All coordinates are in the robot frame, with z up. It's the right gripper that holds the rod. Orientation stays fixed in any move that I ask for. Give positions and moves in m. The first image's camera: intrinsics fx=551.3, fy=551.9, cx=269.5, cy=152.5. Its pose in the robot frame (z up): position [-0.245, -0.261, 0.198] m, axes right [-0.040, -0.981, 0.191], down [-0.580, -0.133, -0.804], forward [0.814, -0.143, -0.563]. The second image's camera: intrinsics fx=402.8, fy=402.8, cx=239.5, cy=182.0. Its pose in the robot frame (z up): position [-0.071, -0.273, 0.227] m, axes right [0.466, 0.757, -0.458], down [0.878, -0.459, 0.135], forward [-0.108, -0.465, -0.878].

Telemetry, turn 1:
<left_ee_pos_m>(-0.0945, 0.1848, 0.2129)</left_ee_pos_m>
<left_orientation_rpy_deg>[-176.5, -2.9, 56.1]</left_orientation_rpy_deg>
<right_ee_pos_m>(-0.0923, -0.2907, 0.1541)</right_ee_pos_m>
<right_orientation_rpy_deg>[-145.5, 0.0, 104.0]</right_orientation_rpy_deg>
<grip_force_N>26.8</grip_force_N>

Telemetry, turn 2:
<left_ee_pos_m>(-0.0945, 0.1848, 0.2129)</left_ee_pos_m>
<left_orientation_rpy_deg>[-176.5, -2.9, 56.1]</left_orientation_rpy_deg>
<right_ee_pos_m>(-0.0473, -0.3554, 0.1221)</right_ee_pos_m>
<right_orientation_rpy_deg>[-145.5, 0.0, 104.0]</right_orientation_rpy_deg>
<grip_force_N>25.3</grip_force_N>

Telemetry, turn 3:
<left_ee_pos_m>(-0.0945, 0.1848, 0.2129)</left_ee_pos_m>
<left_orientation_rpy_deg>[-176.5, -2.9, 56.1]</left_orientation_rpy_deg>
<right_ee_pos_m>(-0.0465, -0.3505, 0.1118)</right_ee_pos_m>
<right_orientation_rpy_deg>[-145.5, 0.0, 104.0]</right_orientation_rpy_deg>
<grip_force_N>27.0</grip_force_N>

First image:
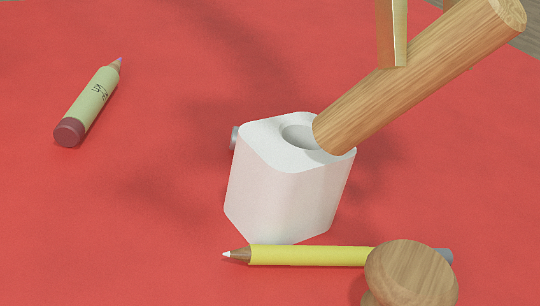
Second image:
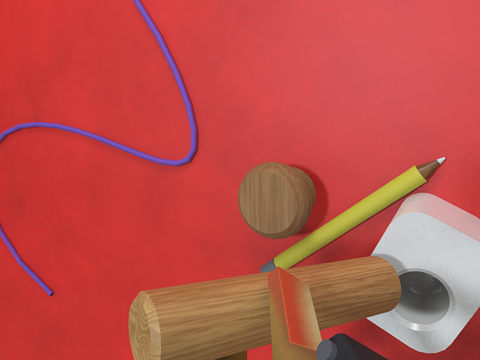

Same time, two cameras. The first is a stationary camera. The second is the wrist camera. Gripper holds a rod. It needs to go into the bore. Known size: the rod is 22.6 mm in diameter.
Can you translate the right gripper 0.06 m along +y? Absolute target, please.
(-0.0465, -0.2905, 0.1118)
